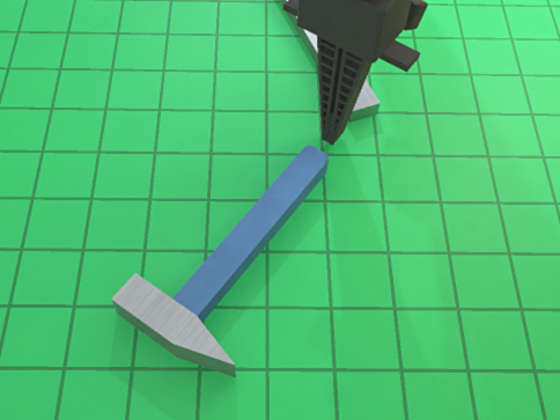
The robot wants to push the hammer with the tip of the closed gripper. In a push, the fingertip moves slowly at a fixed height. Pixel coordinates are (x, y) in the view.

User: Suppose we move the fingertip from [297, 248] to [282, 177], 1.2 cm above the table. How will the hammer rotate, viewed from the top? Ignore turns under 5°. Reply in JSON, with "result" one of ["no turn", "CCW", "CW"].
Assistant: {"result": "CCW"}
